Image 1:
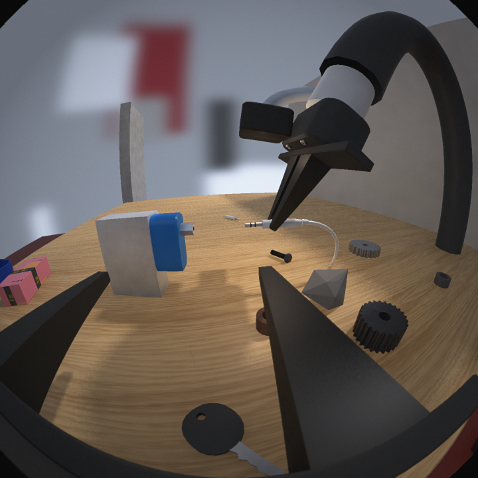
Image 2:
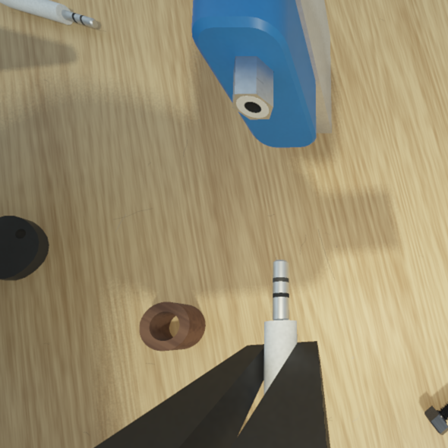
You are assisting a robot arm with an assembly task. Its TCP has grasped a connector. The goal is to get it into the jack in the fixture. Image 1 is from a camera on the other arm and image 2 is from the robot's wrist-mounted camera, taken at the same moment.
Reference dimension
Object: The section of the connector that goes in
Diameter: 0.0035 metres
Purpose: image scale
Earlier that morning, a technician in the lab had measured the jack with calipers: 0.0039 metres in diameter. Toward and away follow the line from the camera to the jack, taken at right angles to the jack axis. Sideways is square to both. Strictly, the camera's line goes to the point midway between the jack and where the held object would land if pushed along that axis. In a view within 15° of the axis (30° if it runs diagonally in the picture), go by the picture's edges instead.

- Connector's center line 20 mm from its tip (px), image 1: (269, 223)
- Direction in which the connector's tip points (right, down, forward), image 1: [-1.00, 0.06, -0.04]
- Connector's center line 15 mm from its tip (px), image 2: (280, 326)
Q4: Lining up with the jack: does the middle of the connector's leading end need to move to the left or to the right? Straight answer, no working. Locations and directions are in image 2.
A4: Left
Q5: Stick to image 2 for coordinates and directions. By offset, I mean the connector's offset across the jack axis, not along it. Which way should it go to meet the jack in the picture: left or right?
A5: Left
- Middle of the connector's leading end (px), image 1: (244, 225)
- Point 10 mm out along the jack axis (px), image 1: (206, 228)
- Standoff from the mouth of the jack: 38.9 mm
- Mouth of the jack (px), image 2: (252, 107)
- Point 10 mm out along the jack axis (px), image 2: (252, 144)
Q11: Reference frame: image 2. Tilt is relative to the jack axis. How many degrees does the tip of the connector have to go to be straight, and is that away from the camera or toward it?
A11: 1.8°, toward the camera
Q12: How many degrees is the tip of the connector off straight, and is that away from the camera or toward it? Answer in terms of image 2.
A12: 1.8°, away from the camera
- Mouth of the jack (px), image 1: (193, 228)
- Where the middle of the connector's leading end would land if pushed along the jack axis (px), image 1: (195, 226)
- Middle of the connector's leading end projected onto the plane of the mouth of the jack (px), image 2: (281, 107)
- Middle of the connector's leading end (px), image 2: (280, 260)
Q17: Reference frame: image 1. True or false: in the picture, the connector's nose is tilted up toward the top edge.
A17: False
